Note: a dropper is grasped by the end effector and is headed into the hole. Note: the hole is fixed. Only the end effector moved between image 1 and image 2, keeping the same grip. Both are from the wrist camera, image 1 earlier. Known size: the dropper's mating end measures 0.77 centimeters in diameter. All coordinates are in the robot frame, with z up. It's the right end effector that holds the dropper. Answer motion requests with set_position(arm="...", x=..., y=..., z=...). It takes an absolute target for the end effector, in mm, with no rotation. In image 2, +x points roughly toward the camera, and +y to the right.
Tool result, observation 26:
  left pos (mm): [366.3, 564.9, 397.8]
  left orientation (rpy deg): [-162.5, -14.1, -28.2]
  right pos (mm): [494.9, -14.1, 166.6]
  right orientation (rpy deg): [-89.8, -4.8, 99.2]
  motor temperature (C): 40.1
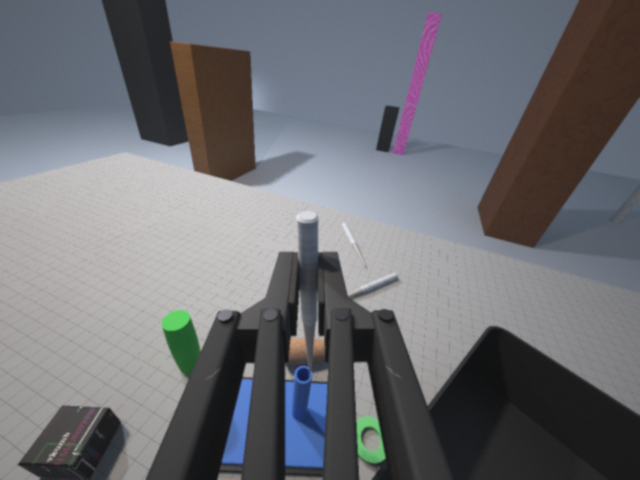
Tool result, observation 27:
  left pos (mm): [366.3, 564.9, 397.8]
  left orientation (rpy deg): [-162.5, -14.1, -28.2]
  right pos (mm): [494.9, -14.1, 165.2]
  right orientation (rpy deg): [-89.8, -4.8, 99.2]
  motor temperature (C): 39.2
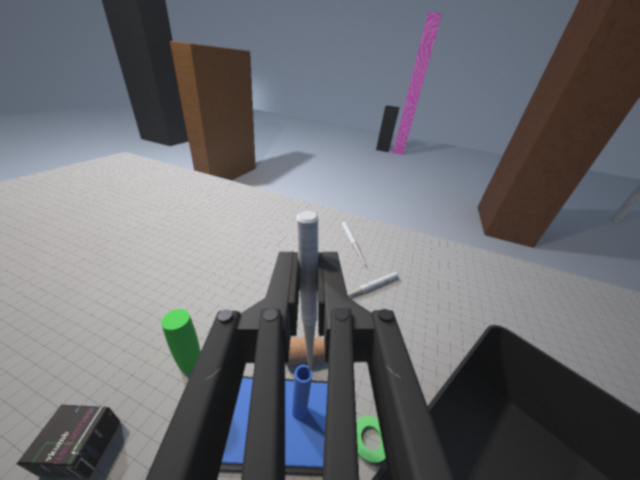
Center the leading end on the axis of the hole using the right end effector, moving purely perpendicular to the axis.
set_position(arm="right", x=491.3, y=-18.5, z=165.2)
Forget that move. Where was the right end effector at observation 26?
[494.9, -14.1, 166.6]
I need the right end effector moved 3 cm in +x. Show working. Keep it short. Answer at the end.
Now at [494.9, -14.1, 165.2]
Move by [30.0, 0.0, 0.0]
x: 494.9 + 30.0 = 524.9
y: -14.1 + 0.0 = -14.1
z: 165.2 + 0.0 = 165.2
=> set_position(arm="right", x=524.9, y=-14.1, z=165.2)
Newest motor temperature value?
39.2 C
